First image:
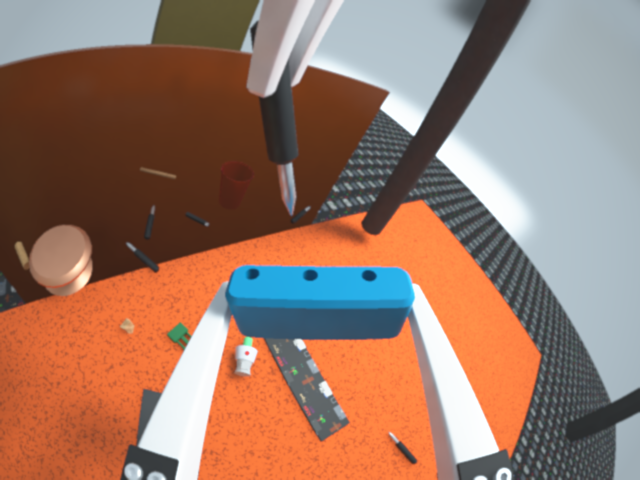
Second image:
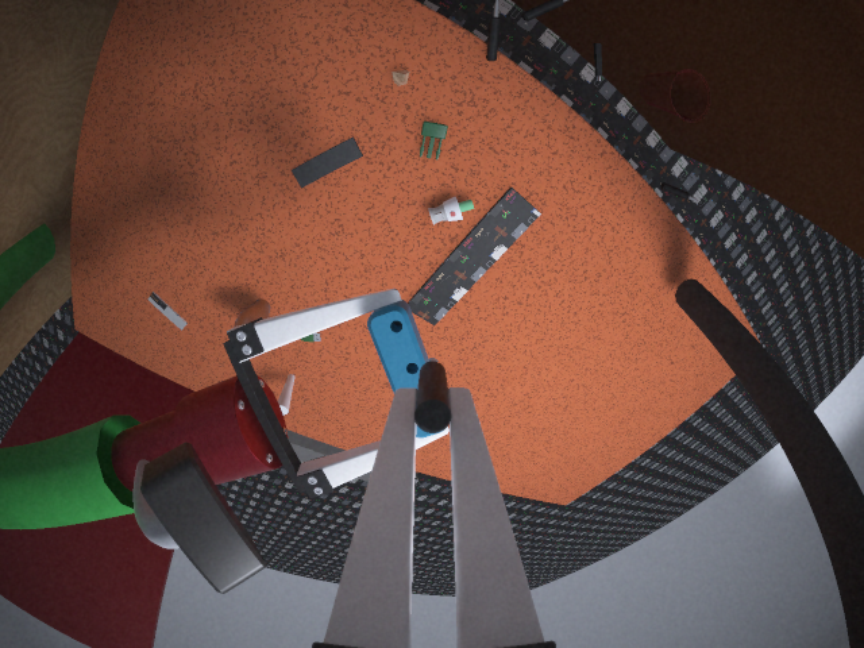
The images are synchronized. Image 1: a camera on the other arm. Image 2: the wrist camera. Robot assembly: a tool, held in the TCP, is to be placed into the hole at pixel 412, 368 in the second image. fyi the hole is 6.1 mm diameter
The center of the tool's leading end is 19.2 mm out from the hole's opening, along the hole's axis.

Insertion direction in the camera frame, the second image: [-0.02, -0.25, 0.97]
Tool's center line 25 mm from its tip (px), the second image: (432, 374)
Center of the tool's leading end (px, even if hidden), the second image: (432, 359)
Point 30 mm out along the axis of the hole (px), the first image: (308, 210)

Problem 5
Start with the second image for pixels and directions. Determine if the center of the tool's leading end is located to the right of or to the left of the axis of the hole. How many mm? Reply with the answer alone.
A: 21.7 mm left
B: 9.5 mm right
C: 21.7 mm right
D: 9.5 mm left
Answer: B

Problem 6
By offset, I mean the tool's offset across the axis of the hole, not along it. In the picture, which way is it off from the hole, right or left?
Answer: right
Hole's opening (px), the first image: (310, 275)
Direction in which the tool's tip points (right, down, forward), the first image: [0.06, 0.75, 0.66]
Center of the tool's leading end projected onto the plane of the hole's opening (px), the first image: (294, 252)
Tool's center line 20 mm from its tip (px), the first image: (284, 166)

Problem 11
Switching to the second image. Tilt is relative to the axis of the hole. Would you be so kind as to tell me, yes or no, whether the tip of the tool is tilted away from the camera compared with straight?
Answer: Yes

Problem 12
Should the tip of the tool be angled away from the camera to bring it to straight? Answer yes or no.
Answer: no
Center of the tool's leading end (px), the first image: (291, 214)
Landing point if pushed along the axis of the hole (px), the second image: (431, 347)

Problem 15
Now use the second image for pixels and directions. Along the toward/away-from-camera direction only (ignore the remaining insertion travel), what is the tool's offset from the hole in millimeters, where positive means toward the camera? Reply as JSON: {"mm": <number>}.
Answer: {"mm": 11.4}

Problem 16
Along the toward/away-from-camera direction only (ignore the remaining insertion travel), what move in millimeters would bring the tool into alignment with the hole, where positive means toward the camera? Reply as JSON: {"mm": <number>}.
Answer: {"mm": -11.4}

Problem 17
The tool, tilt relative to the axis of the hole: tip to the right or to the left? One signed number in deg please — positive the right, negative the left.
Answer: 1

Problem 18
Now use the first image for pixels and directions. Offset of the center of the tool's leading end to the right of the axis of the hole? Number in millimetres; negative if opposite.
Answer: -6.0

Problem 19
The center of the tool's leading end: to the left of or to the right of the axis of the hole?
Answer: Left
